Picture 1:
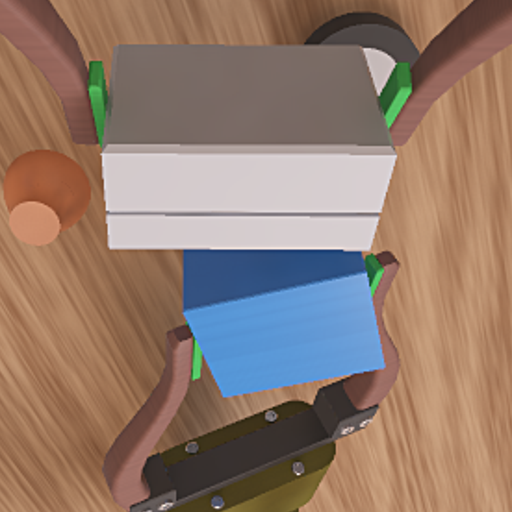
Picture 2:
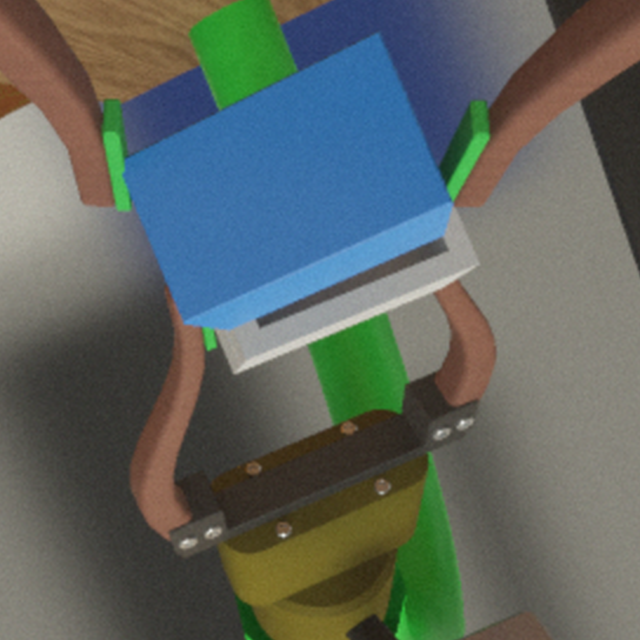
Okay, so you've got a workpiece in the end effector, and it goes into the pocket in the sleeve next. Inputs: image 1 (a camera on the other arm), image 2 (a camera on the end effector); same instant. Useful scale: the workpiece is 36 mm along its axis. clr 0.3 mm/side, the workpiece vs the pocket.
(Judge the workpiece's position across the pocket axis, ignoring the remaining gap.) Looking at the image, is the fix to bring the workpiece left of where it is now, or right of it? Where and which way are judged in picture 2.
The fix is to bring it right.
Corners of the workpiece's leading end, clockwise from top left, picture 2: (175, 200), (386, 98), (444, 235), (229, 330)

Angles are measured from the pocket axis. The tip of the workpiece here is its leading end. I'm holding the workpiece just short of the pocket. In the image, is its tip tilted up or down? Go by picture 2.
Up

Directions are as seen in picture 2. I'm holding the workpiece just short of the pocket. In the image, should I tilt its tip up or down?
Down
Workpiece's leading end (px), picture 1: (266, 251)
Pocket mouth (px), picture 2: (329, 228)
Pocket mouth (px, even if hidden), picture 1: (234, 190)
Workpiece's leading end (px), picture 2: (305, 217)
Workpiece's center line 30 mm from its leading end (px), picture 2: (283, 188)
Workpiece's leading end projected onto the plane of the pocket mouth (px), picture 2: (288, 243)

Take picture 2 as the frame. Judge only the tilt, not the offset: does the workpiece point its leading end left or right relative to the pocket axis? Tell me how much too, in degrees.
Right, 16.7 degrees

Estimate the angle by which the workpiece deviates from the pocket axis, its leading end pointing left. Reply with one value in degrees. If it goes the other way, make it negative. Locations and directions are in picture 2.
-16.7

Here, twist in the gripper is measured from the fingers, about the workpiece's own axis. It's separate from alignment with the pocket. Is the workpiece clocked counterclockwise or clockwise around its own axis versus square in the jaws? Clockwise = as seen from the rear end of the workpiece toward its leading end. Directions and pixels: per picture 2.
Counterclockwise

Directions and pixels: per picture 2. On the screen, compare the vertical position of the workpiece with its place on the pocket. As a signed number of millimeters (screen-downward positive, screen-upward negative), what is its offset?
+3 mm

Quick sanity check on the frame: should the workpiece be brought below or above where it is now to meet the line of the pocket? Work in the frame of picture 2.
Above
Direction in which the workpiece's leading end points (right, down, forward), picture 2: [0.21, -0.06, 0.98]
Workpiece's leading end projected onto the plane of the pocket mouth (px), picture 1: (275, 190)
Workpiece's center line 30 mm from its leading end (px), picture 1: (292, 331)
